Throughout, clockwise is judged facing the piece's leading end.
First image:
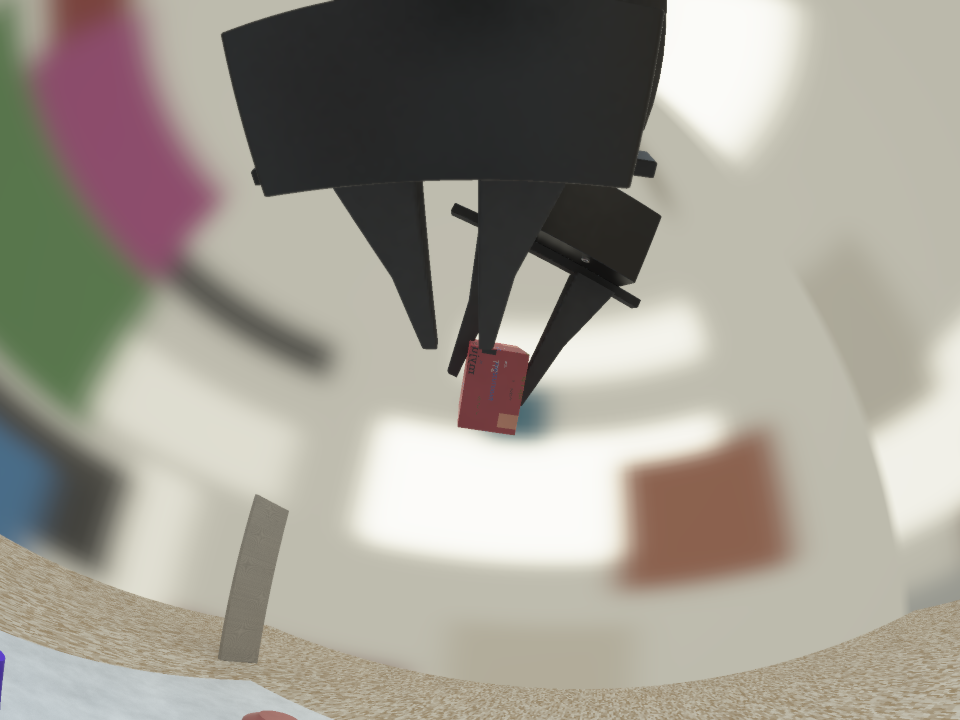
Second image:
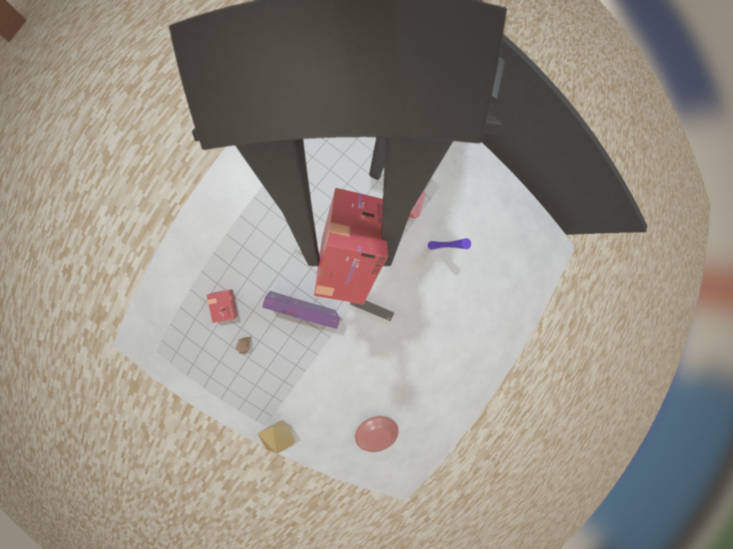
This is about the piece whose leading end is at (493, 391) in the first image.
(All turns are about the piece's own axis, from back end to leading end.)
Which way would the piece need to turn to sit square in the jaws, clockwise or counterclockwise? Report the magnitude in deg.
16.5° clockwise
